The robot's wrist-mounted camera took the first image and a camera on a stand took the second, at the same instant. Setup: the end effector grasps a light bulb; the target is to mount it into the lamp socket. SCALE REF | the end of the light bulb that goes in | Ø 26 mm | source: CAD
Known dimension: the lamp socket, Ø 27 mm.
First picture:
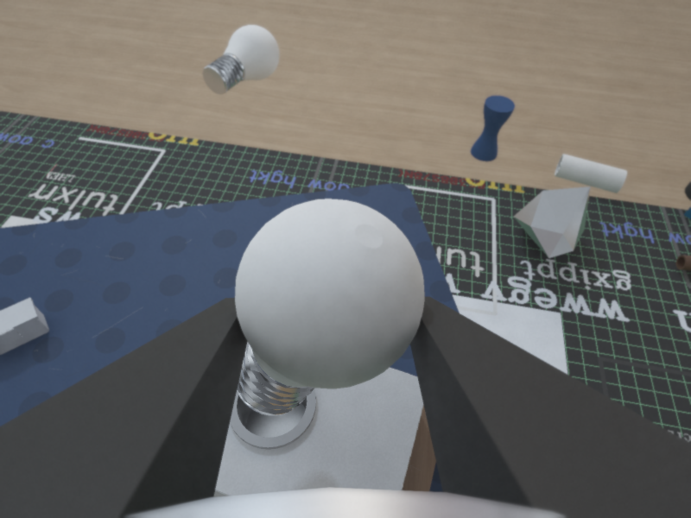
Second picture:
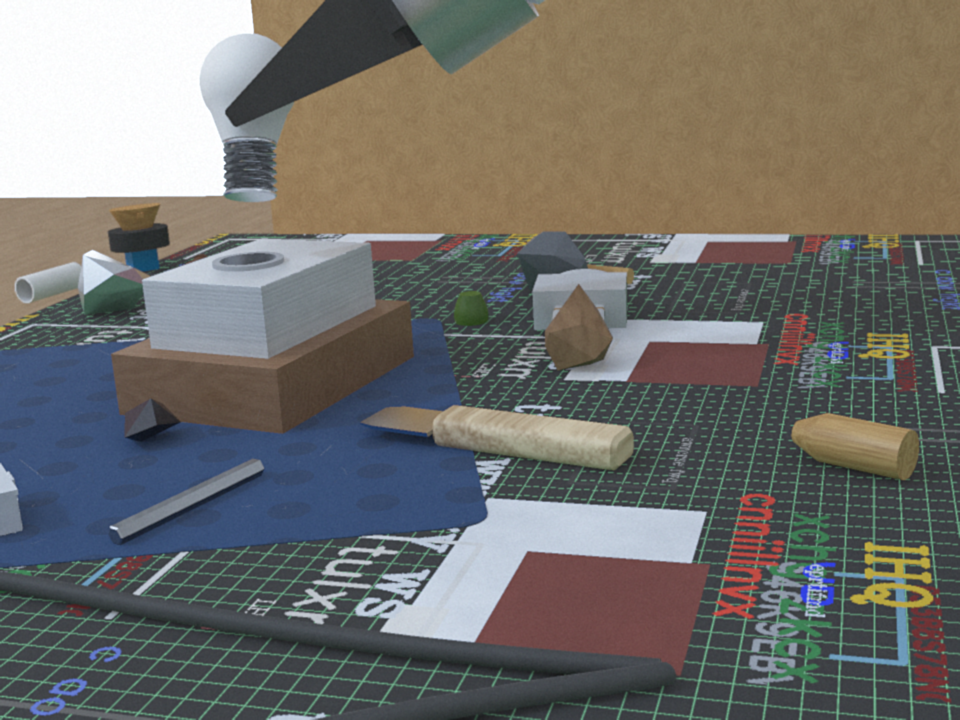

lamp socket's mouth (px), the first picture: [272, 401]
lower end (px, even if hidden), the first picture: [271, 379]
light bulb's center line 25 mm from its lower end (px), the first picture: [294, 346]
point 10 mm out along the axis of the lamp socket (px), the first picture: [269, 391]
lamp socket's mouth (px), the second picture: [248, 259]
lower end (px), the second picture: [250, 196]
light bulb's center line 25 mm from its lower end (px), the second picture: [249, 145]
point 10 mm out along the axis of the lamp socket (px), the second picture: [245, 238]
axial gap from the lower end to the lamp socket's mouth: 29.2 mm
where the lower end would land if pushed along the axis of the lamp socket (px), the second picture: [256, 257]
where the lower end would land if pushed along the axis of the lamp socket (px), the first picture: [278, 410]
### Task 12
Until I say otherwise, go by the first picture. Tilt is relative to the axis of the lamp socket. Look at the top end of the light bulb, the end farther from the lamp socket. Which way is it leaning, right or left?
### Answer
Right
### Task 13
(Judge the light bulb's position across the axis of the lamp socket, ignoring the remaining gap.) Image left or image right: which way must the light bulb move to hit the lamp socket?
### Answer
Image left
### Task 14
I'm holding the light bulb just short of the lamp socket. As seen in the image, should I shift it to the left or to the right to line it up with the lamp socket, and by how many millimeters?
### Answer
To the left, 1.7 mm
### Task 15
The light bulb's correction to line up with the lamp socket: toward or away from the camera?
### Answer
Away
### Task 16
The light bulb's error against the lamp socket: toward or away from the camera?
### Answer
Toward
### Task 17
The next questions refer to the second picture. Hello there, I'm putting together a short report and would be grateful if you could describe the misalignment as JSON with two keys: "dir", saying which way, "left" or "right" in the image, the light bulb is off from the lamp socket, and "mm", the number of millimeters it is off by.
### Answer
{"dir": "right", "mm": 4.1}
